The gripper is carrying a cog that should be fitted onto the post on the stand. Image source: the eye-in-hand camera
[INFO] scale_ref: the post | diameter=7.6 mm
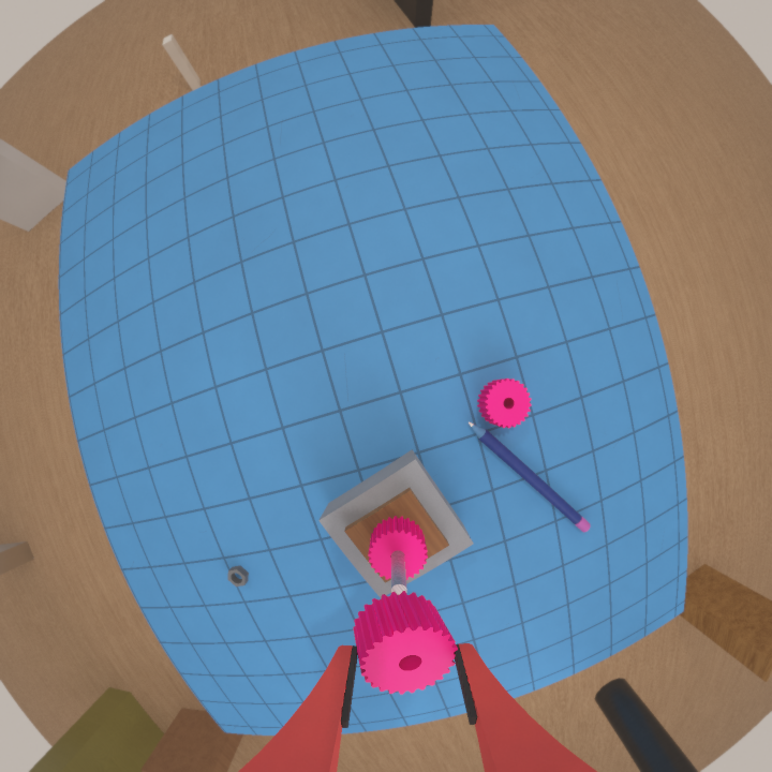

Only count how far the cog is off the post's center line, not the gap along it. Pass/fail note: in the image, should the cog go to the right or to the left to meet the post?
To the right
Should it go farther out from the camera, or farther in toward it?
Farther out from the camera, 2 mm.
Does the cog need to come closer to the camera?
No.
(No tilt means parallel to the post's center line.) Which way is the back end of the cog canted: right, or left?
It's canted right.
